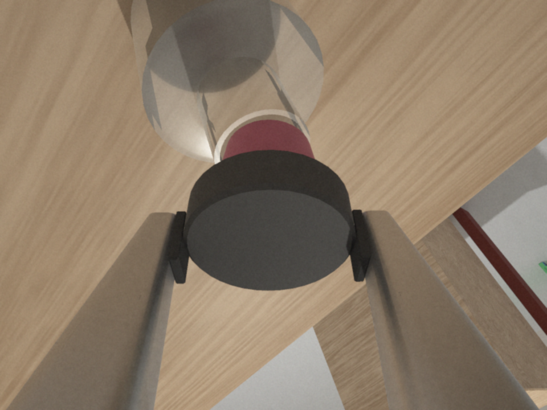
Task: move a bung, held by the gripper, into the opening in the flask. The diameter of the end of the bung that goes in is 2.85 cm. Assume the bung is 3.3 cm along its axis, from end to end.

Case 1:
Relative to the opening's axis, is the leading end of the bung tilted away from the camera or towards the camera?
Away
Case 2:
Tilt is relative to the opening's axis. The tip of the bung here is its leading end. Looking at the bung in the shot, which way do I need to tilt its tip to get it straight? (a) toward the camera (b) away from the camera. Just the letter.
a
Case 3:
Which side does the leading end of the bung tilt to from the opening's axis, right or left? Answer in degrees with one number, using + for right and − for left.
+15
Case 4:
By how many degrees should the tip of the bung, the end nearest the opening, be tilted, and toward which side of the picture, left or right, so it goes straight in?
15° to the left
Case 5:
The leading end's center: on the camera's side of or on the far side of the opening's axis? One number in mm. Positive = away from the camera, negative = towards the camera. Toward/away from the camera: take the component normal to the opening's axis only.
-11.6
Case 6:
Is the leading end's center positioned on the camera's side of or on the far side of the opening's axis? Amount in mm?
11.6 mm to the camera's side
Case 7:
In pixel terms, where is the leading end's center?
(268, 154)
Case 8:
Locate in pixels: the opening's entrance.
(263, 151)
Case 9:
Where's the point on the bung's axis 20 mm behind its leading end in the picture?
(269, 206)
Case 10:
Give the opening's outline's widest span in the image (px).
88
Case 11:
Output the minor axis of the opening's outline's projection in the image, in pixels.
65
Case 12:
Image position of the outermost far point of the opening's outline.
(275, 179)
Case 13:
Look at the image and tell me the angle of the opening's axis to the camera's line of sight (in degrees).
43
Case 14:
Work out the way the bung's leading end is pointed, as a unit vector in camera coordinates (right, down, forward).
[-0.02, -0.73, 0.68]
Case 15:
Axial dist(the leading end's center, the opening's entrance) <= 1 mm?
No
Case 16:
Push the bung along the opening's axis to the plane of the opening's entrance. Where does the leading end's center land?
(255, 124)
